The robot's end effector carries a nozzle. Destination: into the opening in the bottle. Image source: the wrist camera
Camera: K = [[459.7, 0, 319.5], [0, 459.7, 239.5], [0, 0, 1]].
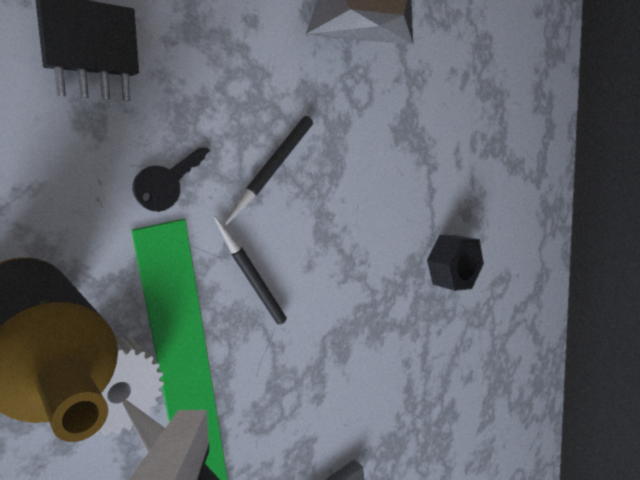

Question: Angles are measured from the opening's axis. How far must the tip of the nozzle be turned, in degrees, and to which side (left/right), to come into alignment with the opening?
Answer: 3 degrees, right

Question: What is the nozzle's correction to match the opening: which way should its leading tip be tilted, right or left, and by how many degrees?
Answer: Right, 3 degrees

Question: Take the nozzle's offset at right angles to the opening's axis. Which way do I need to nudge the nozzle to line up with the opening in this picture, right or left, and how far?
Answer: Left, 8.7 mm

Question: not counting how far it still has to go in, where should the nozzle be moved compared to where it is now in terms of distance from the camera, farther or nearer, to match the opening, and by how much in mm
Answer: farther, 1.8 mm

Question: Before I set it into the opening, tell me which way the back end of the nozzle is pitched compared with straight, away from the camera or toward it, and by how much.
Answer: Away from the camera by 3°

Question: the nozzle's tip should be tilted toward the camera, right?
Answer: no
